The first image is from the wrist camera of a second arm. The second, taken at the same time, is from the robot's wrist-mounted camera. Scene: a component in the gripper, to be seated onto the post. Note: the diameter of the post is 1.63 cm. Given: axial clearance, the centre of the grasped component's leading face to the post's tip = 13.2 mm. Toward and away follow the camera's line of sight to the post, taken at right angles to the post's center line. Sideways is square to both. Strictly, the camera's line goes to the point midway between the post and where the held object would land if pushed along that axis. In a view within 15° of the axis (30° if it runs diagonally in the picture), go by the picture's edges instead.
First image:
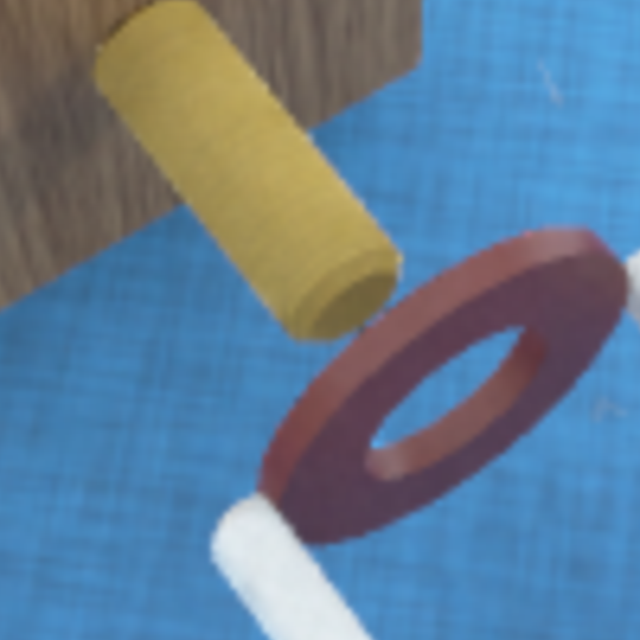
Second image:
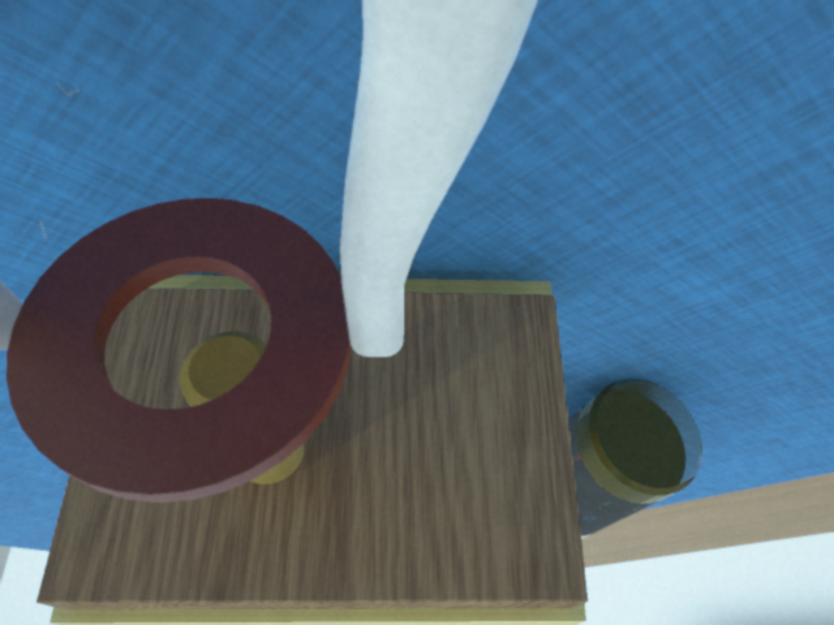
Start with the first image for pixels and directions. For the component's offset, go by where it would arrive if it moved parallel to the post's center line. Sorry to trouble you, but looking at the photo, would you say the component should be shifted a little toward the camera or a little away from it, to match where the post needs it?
away
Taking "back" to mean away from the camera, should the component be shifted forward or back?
back
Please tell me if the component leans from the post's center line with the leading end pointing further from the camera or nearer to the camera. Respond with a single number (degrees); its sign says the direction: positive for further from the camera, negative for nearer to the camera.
0
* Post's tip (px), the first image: (355, 307)
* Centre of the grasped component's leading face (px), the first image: (434, 375)
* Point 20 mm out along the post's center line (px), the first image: (455, 434)
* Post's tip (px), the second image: (225, 367)
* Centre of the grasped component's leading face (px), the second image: (191, 341)
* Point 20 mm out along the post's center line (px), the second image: (194, 310)
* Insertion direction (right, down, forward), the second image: [-0.04, 0.49, 0.87]
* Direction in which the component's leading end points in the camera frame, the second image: [-0.04, 0.49, 0.87]
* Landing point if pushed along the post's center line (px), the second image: (212, 376)
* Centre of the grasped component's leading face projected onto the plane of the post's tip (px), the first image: (368, 291)
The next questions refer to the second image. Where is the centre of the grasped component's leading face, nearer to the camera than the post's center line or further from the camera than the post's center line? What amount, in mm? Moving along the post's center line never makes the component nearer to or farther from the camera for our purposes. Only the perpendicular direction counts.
0 mm
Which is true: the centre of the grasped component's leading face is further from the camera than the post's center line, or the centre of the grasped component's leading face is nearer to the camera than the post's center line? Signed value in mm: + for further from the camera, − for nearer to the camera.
0
